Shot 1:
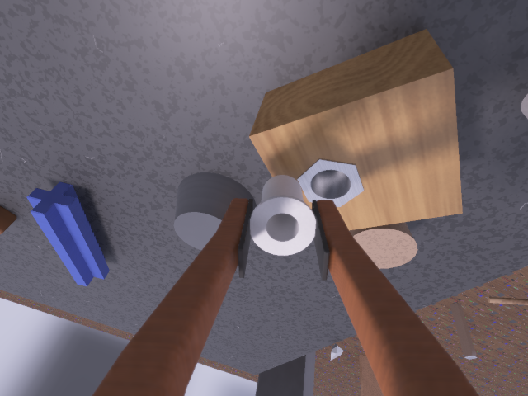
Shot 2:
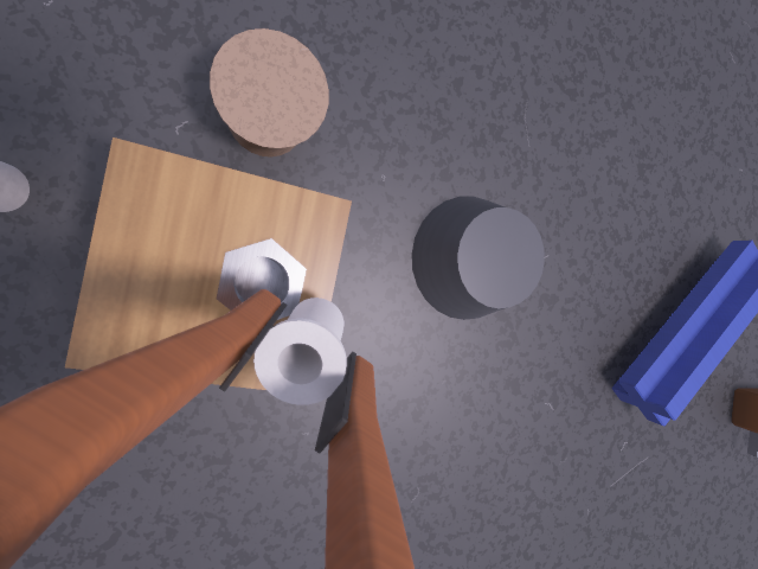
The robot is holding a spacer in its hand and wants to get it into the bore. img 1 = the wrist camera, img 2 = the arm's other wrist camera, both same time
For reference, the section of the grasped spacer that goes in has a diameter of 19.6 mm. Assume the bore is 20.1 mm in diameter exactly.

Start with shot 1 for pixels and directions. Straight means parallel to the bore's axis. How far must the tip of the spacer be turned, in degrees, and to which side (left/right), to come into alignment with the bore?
7.1 degrees, right
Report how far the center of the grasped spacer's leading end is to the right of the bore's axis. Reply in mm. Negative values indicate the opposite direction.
-24
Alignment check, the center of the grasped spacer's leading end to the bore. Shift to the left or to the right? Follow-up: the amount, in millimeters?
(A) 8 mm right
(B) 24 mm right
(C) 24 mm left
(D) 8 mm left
B
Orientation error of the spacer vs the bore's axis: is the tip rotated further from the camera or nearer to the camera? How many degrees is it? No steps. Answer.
Further, 20.5°
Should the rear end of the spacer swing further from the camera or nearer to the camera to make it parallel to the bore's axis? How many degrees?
Further, 20.5°
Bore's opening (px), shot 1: (330,185)
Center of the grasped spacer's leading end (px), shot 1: (282,193)
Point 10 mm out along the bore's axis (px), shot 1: (329,198)
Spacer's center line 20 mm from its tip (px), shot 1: (282,211)
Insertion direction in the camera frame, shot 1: [0.18, -0.70, 0.69]
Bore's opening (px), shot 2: (262,283)
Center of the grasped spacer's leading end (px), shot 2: (317,323)
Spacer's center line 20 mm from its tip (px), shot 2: (308,345)
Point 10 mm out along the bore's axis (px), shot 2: (263,285)
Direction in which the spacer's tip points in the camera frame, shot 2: [0.01, -0.26, 0.97]
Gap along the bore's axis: 10 mm
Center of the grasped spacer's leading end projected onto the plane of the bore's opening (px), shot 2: (312,319)
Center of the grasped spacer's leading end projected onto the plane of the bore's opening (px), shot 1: (284,180)
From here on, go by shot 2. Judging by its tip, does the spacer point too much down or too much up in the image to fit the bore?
up
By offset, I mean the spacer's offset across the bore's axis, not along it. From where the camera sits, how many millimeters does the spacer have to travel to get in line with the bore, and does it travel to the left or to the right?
19 mm, to the left
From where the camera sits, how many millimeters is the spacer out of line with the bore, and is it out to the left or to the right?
19 mm, to the right
